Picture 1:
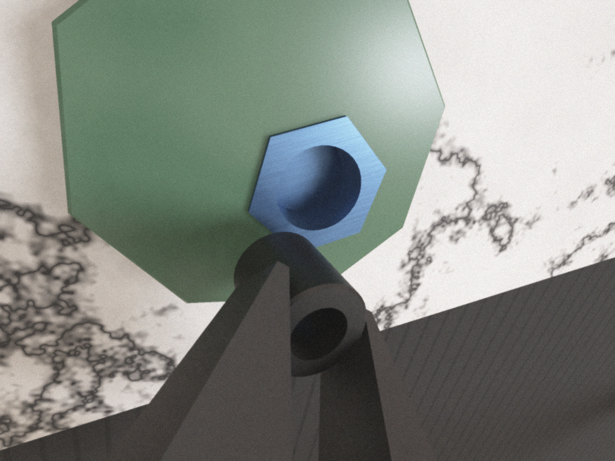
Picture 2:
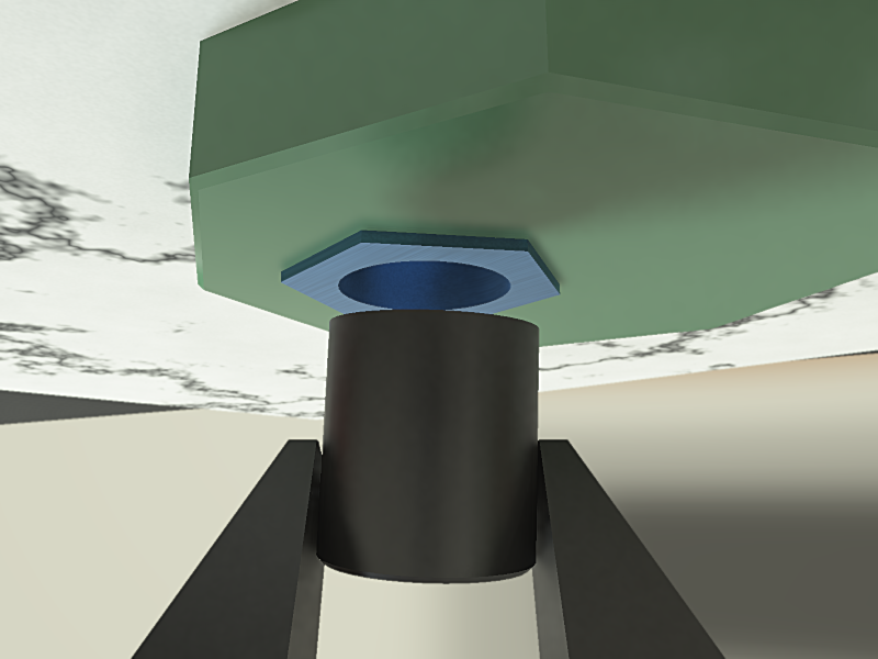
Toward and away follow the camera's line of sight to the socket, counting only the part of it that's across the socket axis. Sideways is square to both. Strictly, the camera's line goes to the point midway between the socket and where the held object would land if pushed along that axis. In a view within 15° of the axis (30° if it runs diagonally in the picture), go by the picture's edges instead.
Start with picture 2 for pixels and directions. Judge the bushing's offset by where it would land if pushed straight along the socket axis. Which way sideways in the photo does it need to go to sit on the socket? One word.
left

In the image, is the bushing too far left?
No

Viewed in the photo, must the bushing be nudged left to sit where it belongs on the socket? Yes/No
Yes

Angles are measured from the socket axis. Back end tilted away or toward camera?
away

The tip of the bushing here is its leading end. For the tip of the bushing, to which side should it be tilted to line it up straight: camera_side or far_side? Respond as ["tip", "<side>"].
["tip", "far_side"]

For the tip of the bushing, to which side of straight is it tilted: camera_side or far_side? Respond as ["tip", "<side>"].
["tip", "camera_side"]

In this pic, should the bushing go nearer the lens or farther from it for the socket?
Farther

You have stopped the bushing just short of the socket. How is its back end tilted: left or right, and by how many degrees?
Left, 2°
